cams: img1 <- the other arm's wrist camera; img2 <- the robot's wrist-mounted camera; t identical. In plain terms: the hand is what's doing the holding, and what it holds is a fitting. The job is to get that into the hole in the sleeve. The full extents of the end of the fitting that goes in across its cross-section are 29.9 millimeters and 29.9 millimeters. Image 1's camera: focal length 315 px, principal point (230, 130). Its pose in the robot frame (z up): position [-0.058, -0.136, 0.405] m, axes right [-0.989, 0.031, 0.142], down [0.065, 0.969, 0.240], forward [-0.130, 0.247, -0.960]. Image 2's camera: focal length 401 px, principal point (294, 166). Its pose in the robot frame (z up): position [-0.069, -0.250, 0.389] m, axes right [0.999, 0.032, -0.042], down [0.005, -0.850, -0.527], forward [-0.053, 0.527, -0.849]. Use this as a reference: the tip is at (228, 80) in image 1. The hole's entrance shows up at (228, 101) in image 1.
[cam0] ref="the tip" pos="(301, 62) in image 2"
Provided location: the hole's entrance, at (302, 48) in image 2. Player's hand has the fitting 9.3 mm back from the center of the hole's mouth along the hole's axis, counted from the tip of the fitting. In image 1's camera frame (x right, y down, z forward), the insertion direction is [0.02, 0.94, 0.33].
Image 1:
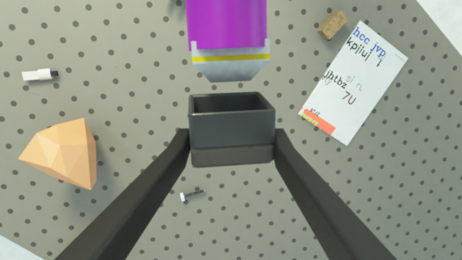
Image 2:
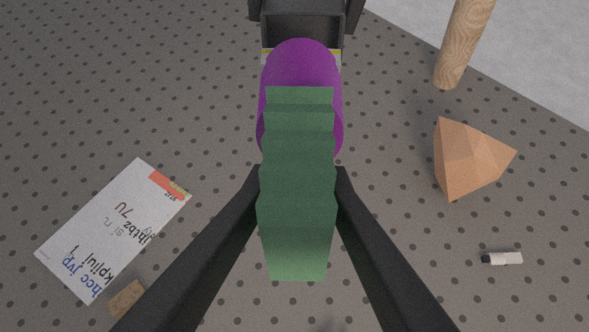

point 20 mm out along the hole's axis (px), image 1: (227, 55)
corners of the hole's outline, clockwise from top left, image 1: (193, 95), (255, 92), (270, 108), (193, 112)
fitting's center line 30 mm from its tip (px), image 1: (225, 7)
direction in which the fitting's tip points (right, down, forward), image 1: [0.04, 0.97, 0.22]
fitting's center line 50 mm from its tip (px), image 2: (298, 164)
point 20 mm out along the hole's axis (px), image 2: (301, 79)
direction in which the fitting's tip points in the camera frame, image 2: [0.03, -0.86, 0.51]
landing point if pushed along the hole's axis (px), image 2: (301, 48)
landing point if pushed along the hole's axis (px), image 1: (229, 101)
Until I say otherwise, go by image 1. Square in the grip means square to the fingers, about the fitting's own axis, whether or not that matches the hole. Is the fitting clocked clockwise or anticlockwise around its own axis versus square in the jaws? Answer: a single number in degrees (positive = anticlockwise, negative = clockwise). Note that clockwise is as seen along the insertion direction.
-0.2
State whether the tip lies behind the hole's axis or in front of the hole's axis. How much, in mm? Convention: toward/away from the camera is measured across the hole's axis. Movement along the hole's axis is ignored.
0 mm
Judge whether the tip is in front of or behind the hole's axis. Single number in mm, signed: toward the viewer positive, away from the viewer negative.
0
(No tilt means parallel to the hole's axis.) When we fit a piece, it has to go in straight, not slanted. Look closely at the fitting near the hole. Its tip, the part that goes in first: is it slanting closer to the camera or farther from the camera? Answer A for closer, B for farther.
A
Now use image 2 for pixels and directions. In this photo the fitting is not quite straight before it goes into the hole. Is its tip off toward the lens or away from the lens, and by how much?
Toward the lens, 6.5°
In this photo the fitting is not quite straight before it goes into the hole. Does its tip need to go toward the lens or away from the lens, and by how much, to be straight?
Away from the lens, 6.5°
